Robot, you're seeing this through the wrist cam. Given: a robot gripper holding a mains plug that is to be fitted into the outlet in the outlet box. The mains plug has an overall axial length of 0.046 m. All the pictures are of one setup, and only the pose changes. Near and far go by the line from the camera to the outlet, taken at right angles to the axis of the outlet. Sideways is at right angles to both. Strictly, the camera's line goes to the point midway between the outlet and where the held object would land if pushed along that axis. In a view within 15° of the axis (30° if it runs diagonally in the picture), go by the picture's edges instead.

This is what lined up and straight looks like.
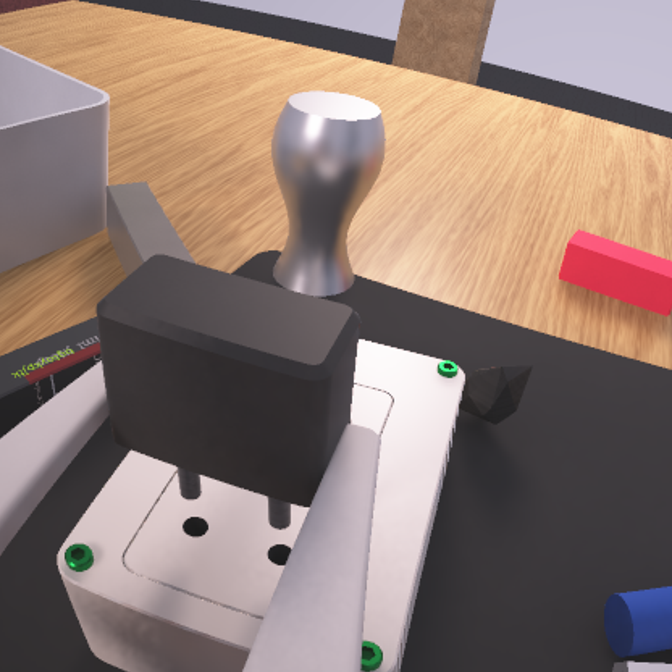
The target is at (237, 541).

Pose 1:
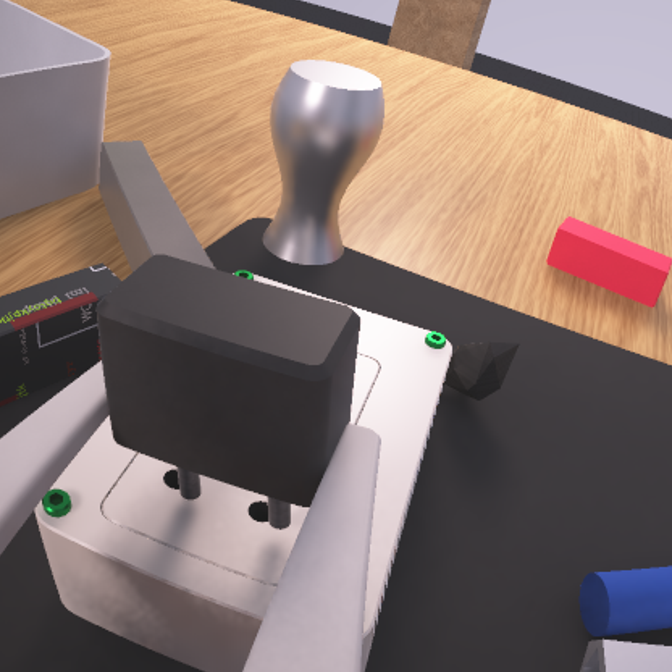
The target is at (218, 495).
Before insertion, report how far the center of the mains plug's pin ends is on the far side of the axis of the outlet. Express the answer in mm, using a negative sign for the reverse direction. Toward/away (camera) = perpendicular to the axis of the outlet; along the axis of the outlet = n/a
-5

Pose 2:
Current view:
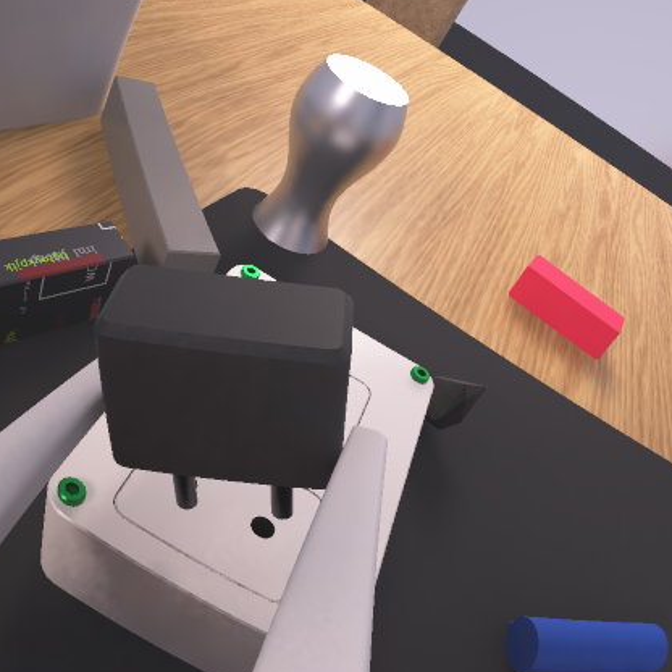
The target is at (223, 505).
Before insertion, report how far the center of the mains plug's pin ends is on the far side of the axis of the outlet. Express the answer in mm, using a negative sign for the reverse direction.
-8

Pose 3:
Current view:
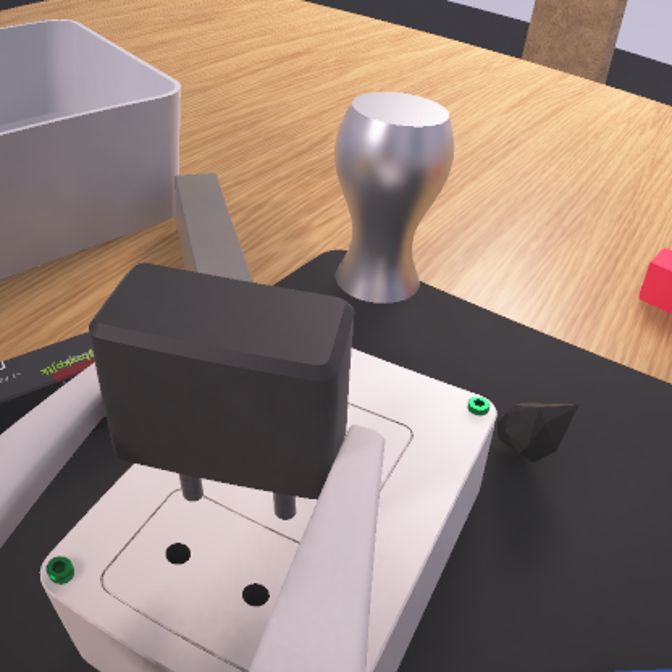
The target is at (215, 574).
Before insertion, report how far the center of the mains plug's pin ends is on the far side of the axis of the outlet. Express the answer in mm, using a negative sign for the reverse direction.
6

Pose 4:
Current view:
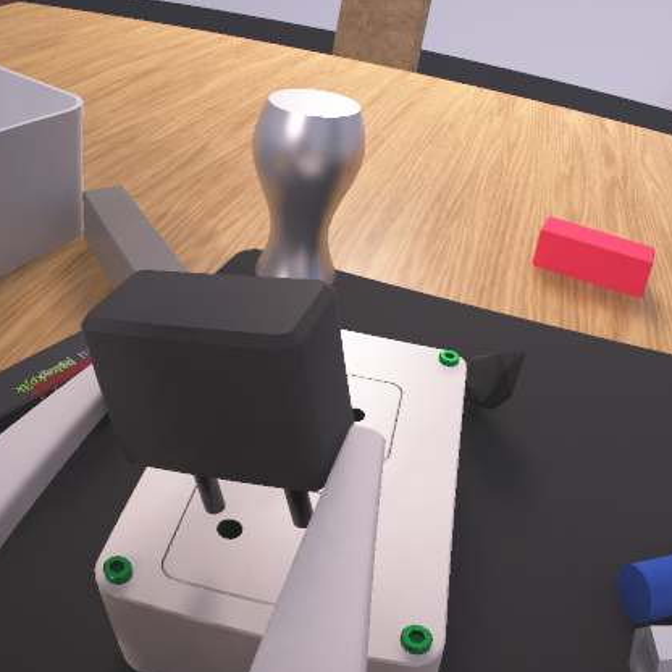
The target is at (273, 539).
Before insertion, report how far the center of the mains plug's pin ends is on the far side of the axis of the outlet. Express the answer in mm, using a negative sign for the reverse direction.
-3

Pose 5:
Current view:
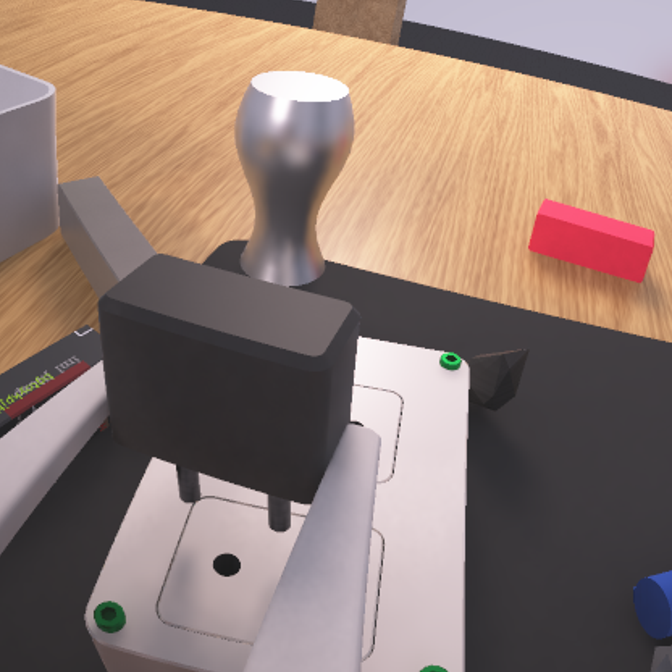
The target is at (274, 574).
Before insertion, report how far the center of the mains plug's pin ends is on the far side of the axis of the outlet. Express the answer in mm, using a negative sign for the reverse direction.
10

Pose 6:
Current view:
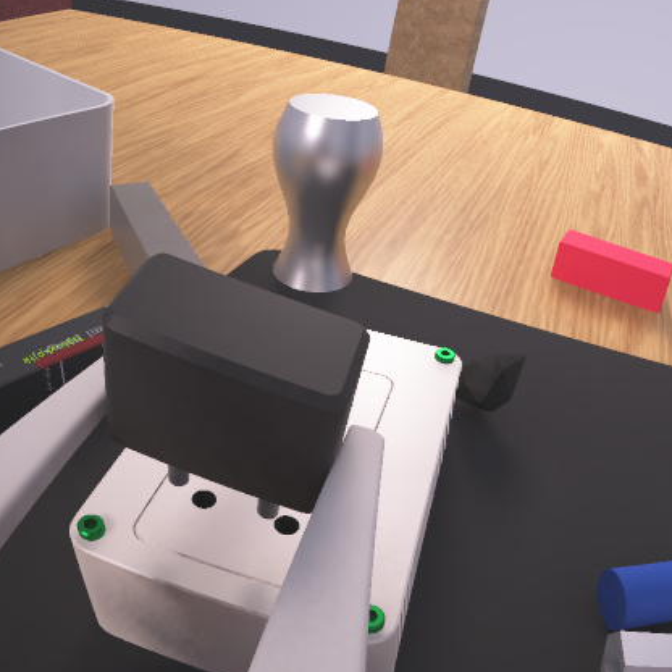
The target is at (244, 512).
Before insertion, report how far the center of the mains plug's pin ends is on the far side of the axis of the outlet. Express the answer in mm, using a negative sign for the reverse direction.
-4

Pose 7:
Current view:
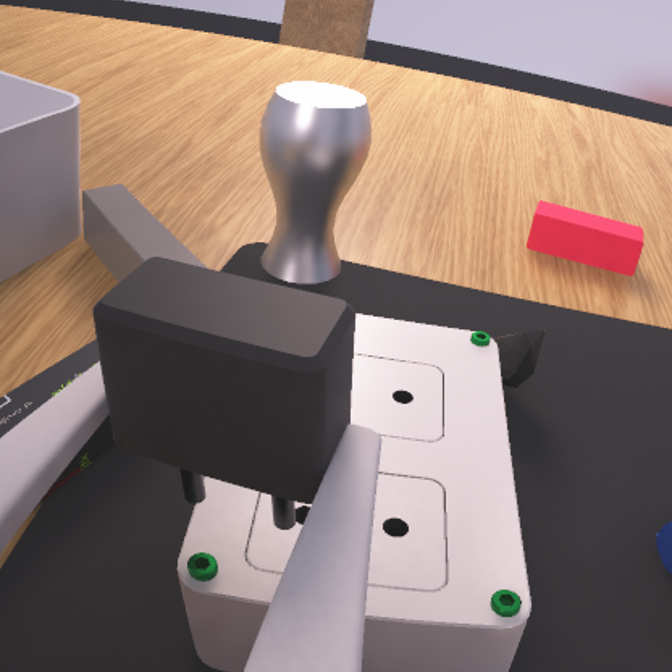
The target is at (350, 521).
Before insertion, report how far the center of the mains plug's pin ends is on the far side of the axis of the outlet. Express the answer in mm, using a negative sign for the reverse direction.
-6
